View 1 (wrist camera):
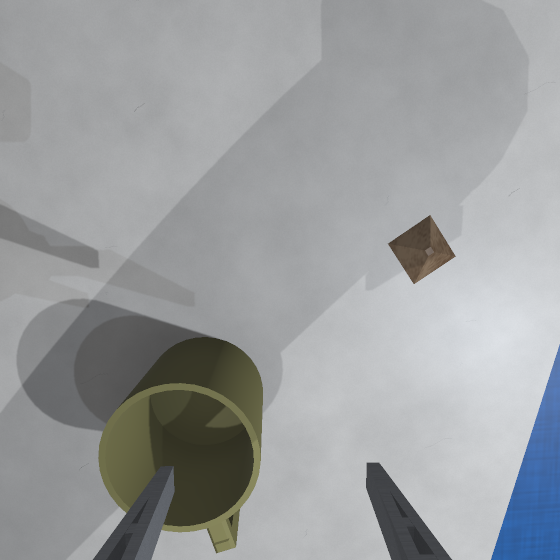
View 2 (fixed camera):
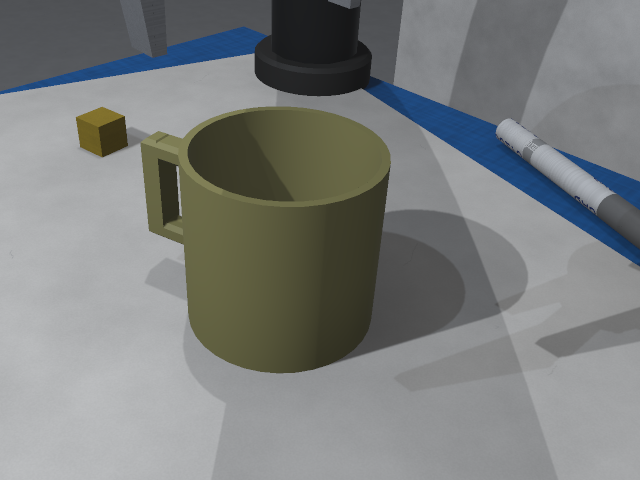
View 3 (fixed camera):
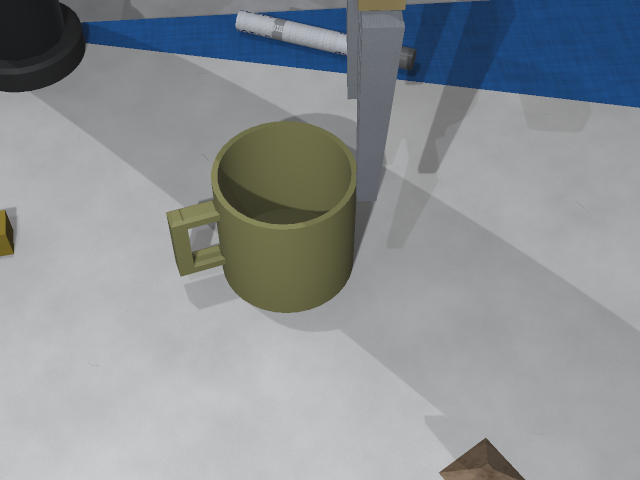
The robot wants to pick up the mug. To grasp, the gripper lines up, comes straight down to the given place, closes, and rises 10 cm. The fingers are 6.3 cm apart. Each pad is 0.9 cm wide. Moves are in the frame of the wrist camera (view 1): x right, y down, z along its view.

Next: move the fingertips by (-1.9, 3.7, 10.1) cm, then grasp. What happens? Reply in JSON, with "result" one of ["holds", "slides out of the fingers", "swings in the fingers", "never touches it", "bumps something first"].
{"result": "holds"}

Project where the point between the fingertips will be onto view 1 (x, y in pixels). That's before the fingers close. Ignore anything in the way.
(242, 452)

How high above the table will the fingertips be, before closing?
5.3 cm
